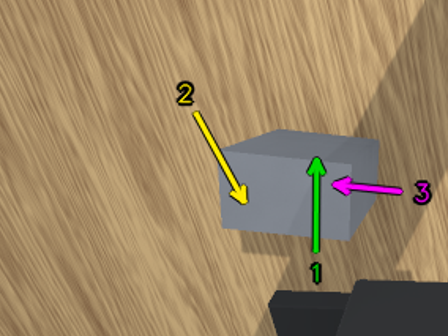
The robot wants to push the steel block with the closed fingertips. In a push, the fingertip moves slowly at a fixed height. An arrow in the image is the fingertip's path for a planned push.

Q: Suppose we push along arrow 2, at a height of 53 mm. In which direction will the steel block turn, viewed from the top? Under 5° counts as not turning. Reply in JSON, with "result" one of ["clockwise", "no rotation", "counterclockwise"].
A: {"result": "counterclockwise"}
